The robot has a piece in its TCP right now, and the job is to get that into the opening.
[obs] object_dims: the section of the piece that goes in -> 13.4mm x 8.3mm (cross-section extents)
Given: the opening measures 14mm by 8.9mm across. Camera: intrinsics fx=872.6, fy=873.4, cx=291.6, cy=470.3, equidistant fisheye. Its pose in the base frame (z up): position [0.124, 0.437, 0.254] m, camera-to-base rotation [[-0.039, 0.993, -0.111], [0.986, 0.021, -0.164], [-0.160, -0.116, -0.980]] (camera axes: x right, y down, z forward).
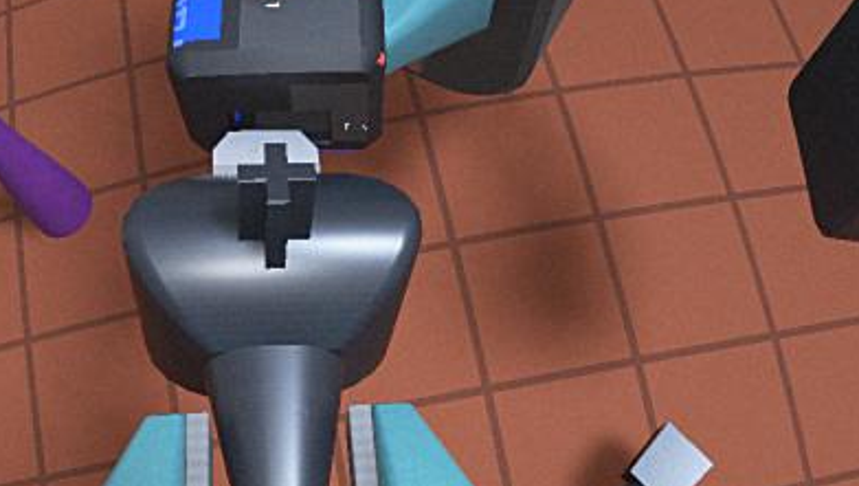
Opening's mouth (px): [279, 128]
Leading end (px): [263, 144]
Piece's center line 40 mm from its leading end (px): [276, 418]
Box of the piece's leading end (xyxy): [229, 130, 298, 158]
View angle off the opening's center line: 59 deg
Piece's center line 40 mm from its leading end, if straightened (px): [257, 436]
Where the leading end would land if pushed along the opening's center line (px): [264, 111]

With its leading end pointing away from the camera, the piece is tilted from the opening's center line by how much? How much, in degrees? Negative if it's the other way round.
+10

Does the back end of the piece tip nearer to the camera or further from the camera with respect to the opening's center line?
Nearer

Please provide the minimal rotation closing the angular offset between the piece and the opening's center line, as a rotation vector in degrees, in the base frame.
[0, 10, -5]

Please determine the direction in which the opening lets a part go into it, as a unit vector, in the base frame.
[-1.00, -0.03, -0.03]

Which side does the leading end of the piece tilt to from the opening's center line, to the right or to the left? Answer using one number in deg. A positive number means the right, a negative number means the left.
-3

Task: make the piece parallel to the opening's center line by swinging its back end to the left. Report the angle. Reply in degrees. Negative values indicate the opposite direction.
+3

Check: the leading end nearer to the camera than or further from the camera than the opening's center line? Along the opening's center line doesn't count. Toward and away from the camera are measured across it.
Nearer

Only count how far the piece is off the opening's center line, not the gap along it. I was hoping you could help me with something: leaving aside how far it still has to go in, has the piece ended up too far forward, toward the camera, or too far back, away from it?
forward

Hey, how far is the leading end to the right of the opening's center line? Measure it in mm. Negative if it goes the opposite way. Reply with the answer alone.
-2.1

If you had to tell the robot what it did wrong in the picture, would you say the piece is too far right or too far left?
I'd say it's too far left.

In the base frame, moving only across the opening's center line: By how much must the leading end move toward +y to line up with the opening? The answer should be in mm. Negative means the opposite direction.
+1.2

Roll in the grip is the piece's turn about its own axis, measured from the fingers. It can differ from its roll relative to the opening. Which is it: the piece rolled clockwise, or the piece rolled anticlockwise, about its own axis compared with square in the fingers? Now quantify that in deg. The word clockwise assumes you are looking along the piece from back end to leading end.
Clockwise, 3 deg

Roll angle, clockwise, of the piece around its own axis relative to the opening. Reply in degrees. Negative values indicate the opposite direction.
+6
